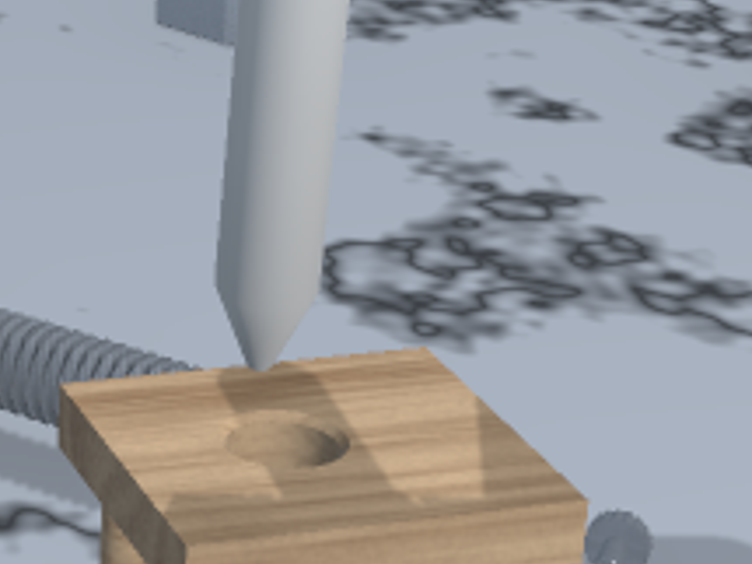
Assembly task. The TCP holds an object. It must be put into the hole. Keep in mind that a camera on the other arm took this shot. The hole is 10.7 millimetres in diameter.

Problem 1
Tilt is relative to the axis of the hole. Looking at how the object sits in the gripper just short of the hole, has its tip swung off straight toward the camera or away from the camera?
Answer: Its tip has swung 7° away from the camera.
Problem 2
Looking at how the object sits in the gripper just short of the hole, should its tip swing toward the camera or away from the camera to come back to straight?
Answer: Its tip should swing 7° toward the camera.
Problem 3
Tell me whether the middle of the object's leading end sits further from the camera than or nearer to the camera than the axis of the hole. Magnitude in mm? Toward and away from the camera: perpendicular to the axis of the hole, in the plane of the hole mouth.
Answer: Further, 15.5 mm
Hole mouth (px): [283, 438]
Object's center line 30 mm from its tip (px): [285, 89]
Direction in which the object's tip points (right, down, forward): [-0.01, 0.89, 0.45]
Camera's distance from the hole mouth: 29.2 cm
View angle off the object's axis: 59°
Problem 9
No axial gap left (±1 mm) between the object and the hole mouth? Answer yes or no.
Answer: Yes
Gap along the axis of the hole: 0.3 mm
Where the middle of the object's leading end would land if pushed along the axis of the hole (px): [258, 367]
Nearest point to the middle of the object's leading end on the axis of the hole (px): [283, 435]
